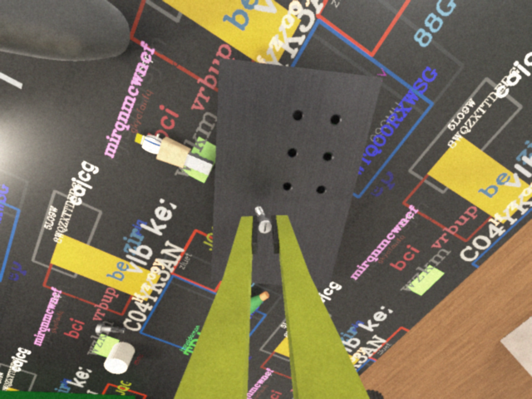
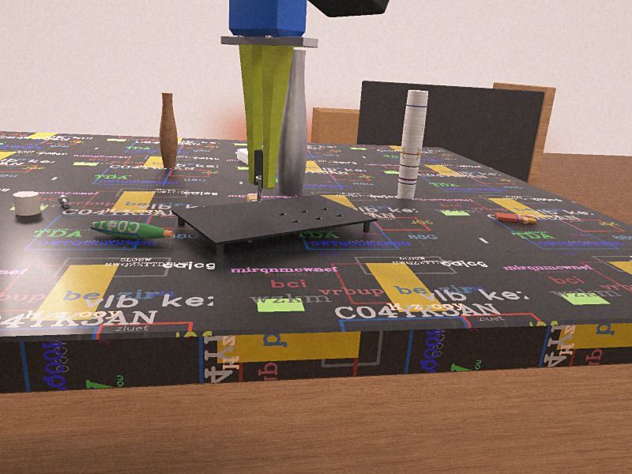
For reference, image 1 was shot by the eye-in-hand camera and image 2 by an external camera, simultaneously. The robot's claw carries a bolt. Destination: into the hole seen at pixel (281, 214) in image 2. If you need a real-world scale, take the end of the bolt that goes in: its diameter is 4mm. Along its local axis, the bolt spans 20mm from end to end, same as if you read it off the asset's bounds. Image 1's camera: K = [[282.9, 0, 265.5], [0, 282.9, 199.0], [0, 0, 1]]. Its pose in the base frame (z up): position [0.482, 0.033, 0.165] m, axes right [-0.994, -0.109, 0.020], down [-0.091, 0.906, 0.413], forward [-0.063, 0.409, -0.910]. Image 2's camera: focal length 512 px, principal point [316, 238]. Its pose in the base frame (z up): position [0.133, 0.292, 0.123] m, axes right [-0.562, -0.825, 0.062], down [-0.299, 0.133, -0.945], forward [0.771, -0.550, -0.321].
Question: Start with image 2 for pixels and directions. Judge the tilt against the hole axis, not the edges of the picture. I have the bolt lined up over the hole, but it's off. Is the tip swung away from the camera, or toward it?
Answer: Away from the camera.

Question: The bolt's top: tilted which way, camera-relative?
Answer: Toward the camera.

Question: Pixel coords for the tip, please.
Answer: [258, 200]

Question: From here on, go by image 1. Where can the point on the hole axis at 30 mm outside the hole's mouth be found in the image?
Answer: [292, 210]

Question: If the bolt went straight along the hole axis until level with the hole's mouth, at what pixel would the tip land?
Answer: [258, 203]

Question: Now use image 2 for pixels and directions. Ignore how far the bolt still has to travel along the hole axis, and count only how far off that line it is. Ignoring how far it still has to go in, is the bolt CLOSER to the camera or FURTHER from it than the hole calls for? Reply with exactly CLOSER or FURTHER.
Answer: FURTHER

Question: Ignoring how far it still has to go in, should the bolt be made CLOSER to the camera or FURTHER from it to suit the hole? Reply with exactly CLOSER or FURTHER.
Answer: CLOSER

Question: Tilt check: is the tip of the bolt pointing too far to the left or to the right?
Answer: left

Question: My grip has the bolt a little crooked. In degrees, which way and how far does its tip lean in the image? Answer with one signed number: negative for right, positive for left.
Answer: 4°

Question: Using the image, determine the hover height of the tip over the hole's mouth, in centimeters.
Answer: 0.79 cm

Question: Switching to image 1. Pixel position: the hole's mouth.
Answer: [287, 187]

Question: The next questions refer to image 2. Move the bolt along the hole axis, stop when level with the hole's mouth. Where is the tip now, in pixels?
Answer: [258, 210]

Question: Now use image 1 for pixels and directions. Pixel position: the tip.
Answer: [258, 209]

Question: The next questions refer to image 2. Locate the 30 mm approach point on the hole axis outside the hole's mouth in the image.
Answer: [283, 176]

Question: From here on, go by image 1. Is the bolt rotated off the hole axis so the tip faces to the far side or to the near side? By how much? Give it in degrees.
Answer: Near side, 3 deg

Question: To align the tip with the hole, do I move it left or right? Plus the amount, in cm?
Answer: Right, 1.78 cm

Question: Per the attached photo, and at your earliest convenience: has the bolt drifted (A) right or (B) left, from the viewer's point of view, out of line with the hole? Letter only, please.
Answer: B

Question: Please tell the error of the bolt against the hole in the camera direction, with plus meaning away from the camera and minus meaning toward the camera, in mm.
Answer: +8.5 mm

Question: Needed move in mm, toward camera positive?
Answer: 8.5 mm
